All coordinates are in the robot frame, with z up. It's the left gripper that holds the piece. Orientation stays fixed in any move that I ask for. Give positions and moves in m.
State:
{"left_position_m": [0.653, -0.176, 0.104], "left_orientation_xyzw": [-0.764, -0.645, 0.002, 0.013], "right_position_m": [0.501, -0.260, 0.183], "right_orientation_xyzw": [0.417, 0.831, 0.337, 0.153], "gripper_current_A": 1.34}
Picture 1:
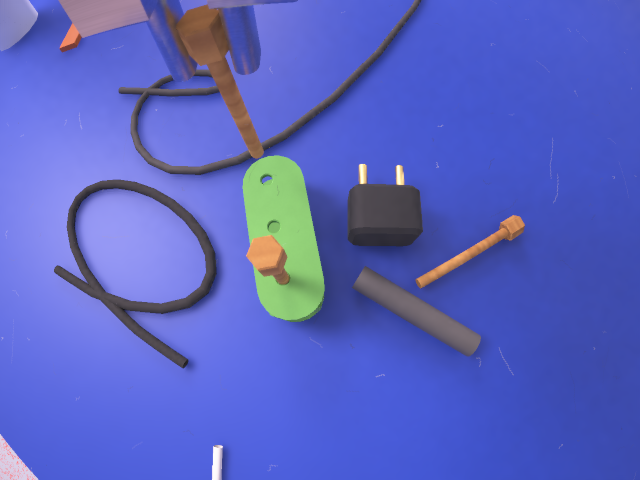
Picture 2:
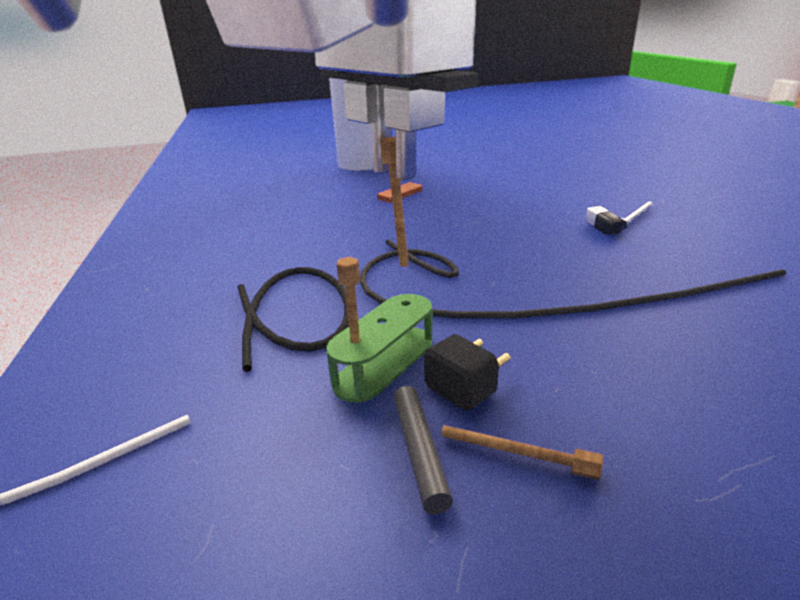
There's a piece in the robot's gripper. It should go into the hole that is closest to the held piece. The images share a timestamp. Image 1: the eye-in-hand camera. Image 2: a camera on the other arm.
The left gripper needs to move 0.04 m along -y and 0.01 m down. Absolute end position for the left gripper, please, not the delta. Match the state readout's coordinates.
[0.653, -0.216, 0.094]
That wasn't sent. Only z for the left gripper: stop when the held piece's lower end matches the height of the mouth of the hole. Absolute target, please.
[0.653, -0.176, 0.079]
